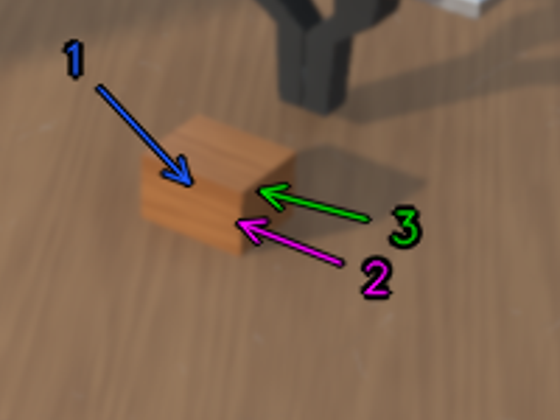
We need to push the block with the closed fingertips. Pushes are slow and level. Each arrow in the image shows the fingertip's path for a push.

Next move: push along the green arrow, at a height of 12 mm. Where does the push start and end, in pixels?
From (366, 219) to (261, 191)

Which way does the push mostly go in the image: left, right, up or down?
left

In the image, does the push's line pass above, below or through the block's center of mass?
Through it

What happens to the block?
It slides along with almost no turn.
